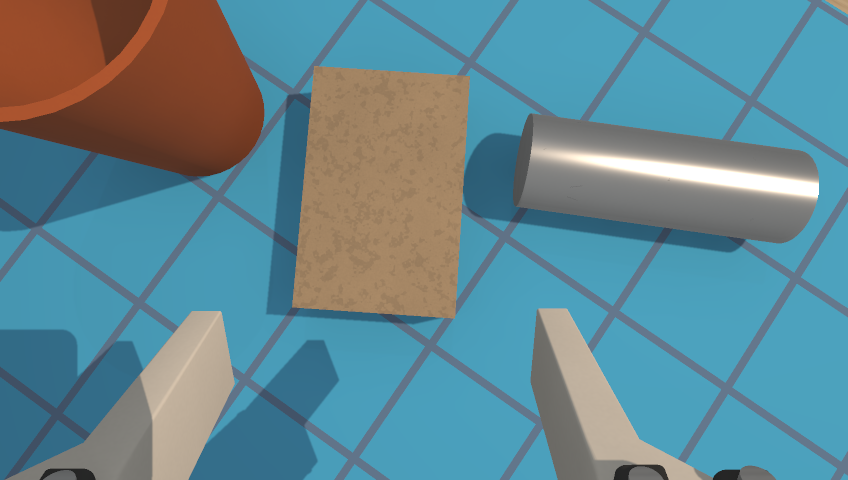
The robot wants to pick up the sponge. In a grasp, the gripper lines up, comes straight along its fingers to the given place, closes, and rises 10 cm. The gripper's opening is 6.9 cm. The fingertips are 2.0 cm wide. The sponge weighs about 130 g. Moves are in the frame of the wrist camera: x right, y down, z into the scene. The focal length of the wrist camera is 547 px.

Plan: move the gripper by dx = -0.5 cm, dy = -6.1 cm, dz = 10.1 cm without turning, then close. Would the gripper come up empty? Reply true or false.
false
